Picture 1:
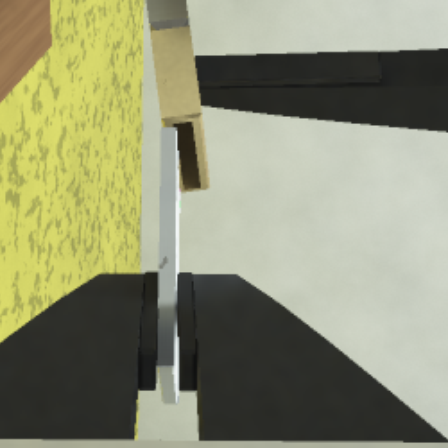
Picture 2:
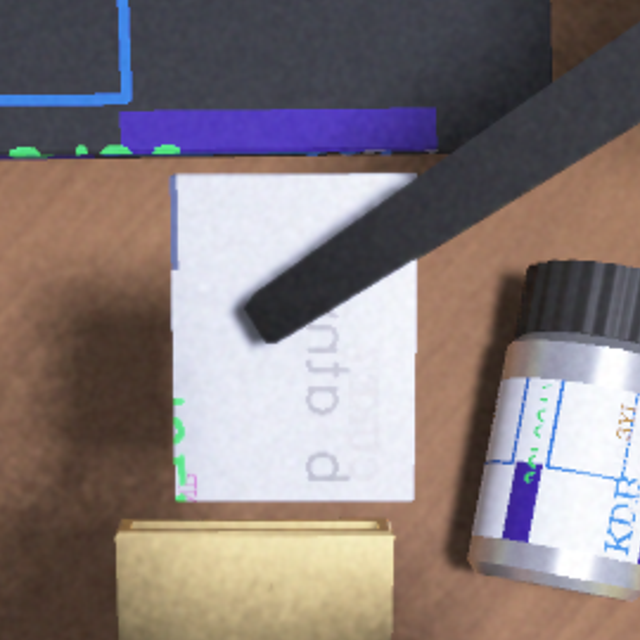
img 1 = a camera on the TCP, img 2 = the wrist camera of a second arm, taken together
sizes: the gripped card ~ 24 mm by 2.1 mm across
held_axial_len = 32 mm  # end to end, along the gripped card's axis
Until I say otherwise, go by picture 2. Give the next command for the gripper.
Swing the gripped card's back end 7° nearer to the camera, pivoting on its leading end. Turn it 3° anticlockwise, as seen from its back end. Shift the gripped card 4.0 mm to the left and 2.4 mm nearer to the camera. Then push it straight in.
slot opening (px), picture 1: (187, 158)
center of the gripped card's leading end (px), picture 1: (171, 161)
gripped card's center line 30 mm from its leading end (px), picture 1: (168, 372)
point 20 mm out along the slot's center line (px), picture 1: (205, 289)
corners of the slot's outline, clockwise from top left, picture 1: (172, 124), (192, 121), (201, 187), (183, 190)
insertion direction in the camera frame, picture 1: [-0.12, -0.92, 0.37]
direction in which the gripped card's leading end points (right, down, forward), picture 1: [0.00, -0.93, 0.37]
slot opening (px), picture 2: (254, 524)
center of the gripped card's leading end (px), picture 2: (294, 500)
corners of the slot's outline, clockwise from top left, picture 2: (133, 521), (376, 521), (378, 528), (131, 528)
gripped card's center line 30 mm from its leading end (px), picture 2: (293, 195)
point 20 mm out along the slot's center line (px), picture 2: (254, 324)
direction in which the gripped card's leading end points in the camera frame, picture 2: [0.00, 0.98, 0.18]
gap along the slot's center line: 1.9 mm
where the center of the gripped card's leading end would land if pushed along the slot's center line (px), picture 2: (294, 518)
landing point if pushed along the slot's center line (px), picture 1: (169, 149)
